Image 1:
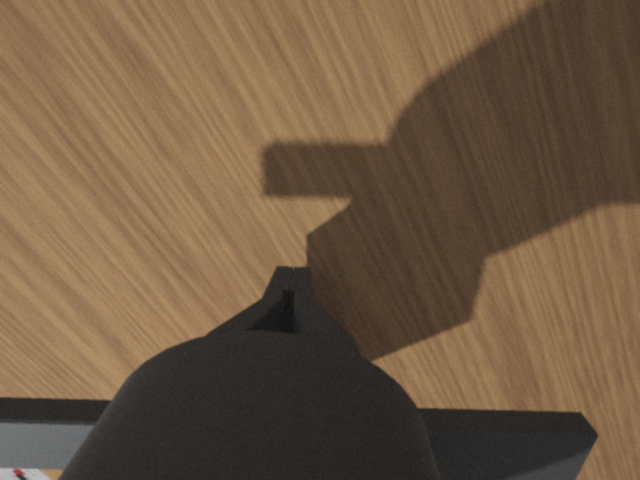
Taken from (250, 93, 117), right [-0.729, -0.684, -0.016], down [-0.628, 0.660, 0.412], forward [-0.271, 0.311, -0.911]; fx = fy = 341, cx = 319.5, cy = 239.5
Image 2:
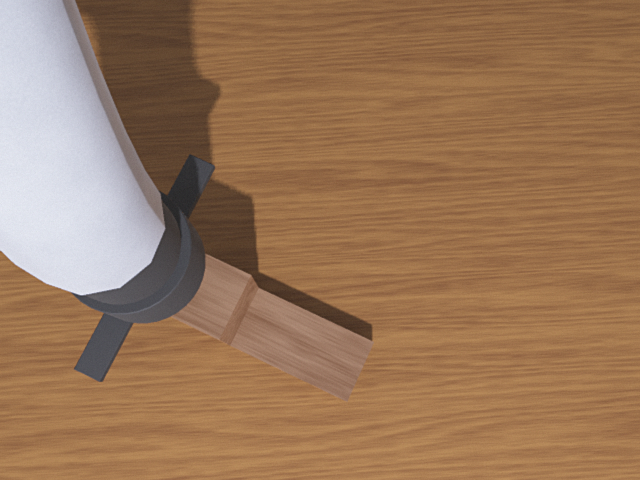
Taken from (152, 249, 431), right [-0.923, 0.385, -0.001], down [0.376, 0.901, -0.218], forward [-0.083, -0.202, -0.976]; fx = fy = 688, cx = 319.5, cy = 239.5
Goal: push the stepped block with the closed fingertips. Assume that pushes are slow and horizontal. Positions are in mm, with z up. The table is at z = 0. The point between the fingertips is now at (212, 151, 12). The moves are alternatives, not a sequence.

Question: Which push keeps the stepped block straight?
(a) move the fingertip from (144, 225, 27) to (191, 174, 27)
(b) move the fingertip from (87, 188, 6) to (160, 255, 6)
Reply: (a)

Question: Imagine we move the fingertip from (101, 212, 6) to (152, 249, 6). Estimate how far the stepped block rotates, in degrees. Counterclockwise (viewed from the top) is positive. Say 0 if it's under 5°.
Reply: -36

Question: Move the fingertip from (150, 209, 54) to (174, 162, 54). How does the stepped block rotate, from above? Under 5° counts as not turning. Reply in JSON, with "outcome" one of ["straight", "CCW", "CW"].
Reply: {"outcome": "CCW"}

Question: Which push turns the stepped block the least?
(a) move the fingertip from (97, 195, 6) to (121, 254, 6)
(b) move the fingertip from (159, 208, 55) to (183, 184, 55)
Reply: (b)

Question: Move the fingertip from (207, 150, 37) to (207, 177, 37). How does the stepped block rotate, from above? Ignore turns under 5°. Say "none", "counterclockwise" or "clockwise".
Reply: counterclockwise

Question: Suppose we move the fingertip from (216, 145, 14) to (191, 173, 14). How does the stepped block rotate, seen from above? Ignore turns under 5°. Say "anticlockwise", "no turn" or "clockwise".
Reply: no turn

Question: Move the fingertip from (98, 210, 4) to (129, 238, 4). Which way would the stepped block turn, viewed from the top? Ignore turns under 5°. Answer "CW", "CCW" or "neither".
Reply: CW
